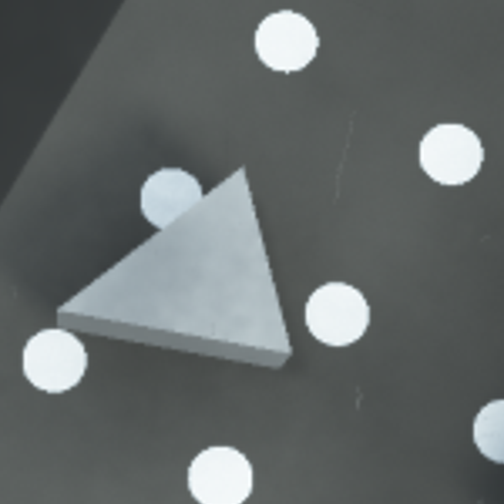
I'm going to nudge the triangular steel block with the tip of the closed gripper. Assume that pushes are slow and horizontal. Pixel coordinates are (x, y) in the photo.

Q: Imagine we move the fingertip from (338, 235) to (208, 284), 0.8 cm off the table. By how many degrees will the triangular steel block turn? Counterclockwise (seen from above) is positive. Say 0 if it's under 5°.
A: 0
